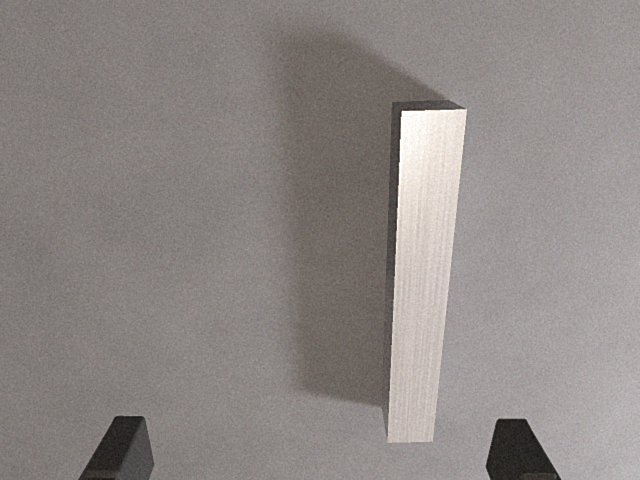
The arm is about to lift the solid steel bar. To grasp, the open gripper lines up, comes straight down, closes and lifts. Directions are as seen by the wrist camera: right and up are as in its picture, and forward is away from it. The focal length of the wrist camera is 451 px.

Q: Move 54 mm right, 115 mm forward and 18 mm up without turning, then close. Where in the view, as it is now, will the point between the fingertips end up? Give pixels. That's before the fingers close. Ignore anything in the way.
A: (427, 301)

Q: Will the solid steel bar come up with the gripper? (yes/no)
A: yes
